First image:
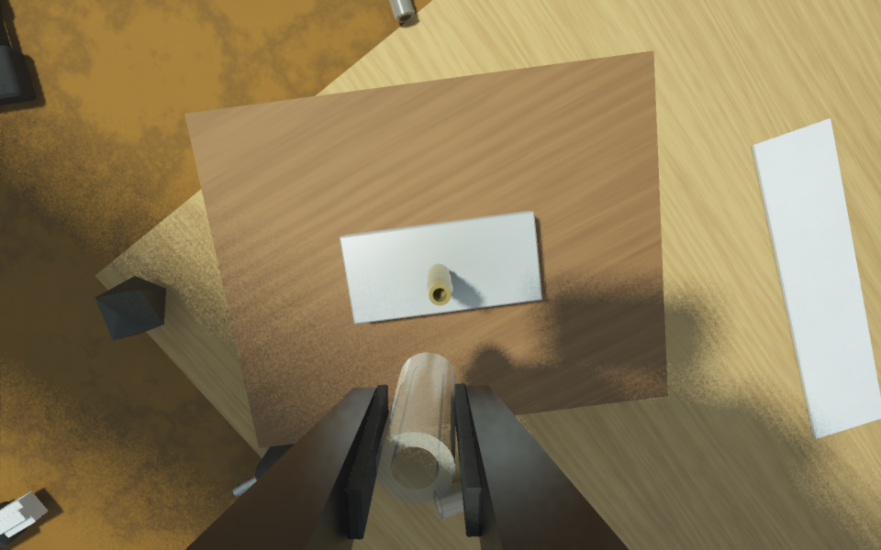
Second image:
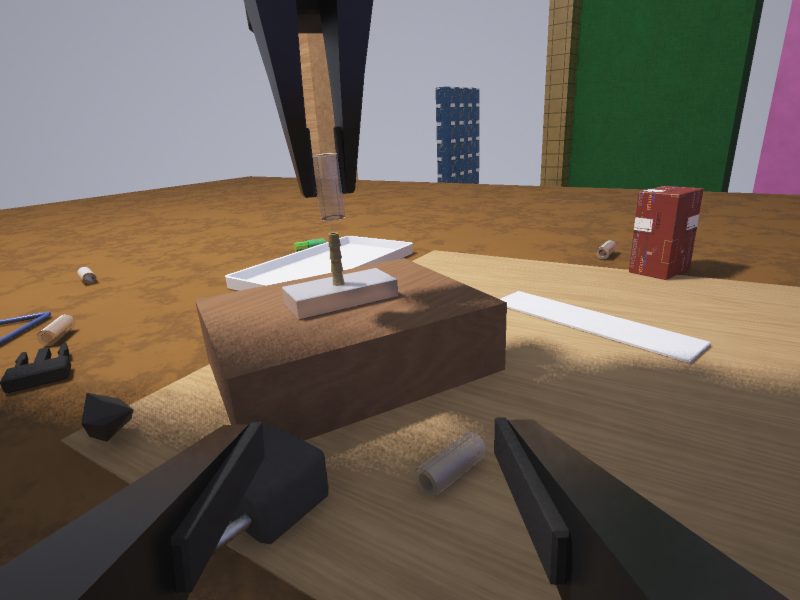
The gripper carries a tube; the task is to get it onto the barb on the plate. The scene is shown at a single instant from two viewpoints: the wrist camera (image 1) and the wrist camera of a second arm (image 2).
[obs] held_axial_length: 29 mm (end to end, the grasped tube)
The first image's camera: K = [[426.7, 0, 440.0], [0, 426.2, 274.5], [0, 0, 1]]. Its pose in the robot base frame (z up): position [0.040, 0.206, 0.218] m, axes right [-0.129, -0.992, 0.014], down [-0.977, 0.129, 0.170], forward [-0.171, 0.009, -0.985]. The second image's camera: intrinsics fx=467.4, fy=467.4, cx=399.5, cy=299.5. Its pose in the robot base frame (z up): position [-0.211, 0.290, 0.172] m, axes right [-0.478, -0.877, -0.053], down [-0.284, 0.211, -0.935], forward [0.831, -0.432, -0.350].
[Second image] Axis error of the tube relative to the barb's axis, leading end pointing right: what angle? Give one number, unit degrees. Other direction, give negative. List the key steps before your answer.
Leading end at [333, 217]
20 mm back along its center line: [327, 175]
If it were straight, that would be at [328, 175]
The difference has a component of 1.7 px left
At about 2.17 px/mm, that's 1.7 / 2.17 = 0.8 mm
Its tail end leans asin(0.8 / 20) = 2° that way, so its leading end points right
So: +2

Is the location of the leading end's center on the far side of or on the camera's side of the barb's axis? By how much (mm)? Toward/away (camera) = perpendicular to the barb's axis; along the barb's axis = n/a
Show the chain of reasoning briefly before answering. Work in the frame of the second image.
The second image: leading end at [333, 217], barb at [333, 233]
The first image: leading end at [428, 377], barb at [439, 295]
Let g be the gap along the axis, d the offset away from the second image's camera, and s the offset to the right in the second image
s ≈ 0.8 mm
In the second image it looks 7.5 mm out along the axis: 0.98 g + 0.2 d = 7.5
In the first image it looks 17.4 mm out along the axis: 0.22 g - 0.94 d + 0.26 s = 17.4
Solving: g = 10.9 mm, d = -15.7 mm
So: 15.7 mm to the camera's side

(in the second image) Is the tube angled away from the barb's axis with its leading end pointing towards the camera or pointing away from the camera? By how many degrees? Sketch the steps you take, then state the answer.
If it were straight, the tube would be seen about 80° from end-on
It's seen about 77° from end-on
Its tail end leans 80 - 77 = 3° towards the camera, so its leading end points away from the camera
So: 3° away

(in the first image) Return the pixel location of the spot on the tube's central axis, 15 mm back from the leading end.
[422, 415]

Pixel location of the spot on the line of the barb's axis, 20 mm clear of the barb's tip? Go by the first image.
[441, 318]

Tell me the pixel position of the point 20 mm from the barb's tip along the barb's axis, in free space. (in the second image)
[329, 194]

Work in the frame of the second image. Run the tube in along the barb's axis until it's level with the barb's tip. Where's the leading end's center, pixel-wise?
[335, 240]

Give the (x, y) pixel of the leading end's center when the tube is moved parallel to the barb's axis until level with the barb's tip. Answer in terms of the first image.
[428, 359]

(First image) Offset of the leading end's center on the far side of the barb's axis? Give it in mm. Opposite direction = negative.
+15.6

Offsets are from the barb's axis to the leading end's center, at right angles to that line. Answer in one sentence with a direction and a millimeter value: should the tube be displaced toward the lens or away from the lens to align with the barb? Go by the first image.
It should be displaced 15.6 mm toward the lens.
